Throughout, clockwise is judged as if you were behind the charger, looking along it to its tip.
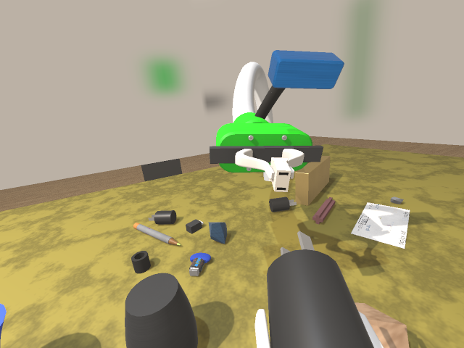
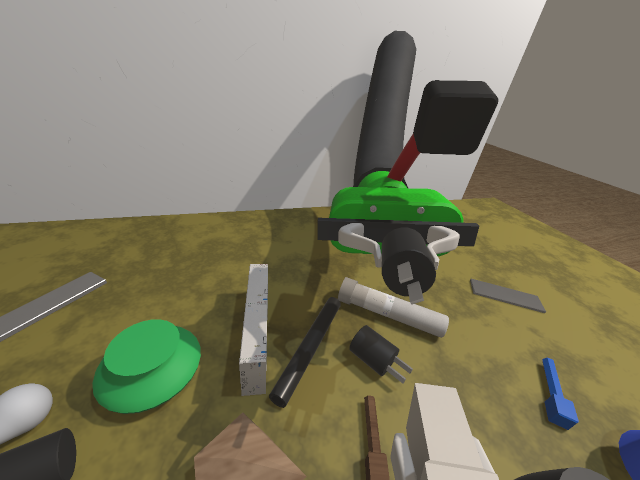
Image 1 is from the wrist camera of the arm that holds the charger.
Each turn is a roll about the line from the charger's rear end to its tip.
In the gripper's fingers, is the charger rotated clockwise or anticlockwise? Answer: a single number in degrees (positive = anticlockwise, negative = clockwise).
-30
